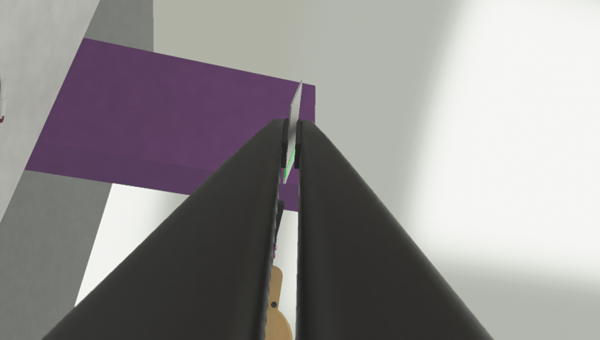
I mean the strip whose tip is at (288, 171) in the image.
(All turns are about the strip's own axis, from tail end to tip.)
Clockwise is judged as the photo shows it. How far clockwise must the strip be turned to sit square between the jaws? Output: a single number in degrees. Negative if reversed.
-15
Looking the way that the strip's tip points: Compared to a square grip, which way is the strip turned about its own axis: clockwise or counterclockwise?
Clockwise
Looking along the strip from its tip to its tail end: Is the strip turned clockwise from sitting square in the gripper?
No
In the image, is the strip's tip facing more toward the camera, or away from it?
Away
